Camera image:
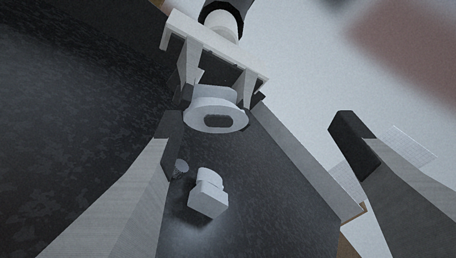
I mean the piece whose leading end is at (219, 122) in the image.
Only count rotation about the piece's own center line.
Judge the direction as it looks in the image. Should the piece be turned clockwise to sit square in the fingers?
yes
